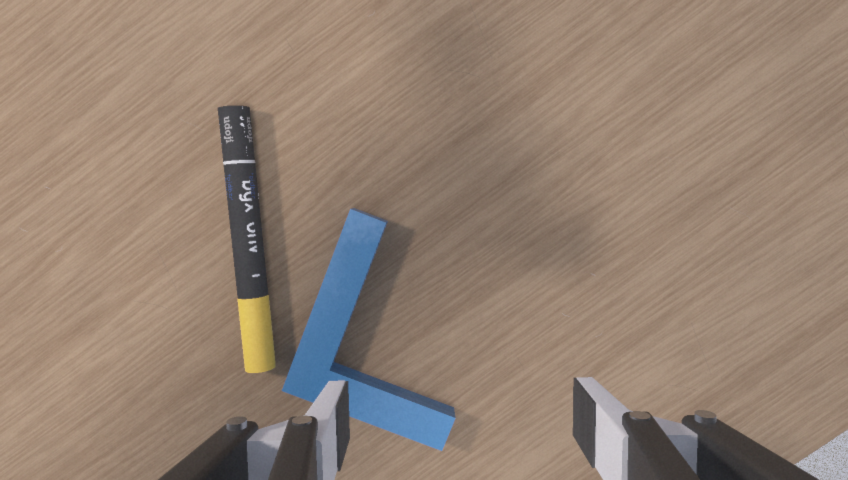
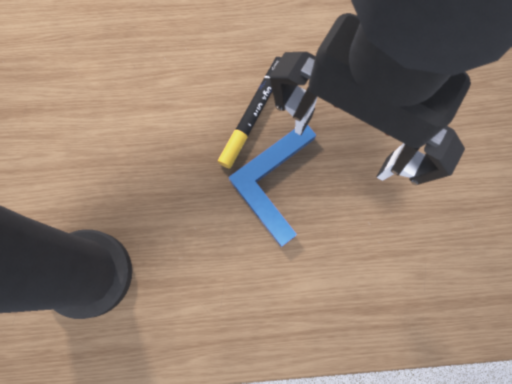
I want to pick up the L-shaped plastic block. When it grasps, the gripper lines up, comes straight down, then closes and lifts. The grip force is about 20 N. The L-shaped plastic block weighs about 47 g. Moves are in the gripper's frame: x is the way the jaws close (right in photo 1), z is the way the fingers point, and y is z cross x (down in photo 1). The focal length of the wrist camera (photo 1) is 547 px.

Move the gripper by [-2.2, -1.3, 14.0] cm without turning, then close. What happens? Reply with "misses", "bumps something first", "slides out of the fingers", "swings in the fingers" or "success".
bumps something first

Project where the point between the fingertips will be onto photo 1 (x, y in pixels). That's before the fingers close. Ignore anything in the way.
[402, 282]

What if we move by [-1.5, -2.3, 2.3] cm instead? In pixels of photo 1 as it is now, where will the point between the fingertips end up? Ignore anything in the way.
[410, 313]

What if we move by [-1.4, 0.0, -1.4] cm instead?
[412, 429]
